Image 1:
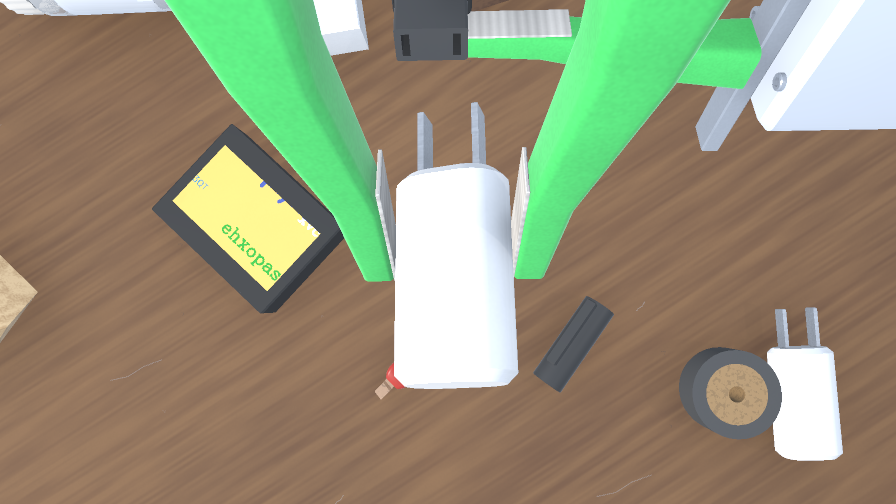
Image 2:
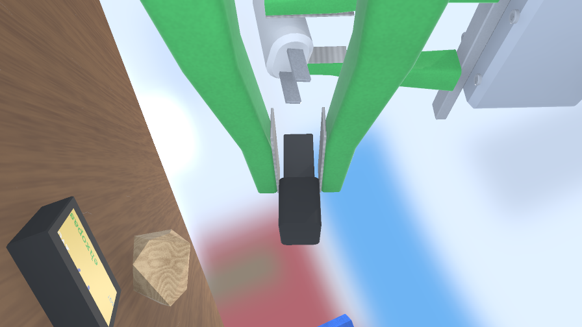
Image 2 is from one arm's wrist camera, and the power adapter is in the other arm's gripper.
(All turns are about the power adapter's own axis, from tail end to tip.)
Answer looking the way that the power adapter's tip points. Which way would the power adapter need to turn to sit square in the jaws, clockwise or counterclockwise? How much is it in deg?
17° clockwise
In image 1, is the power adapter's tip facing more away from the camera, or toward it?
Away
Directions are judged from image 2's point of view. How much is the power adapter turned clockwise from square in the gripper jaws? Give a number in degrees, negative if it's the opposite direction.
17
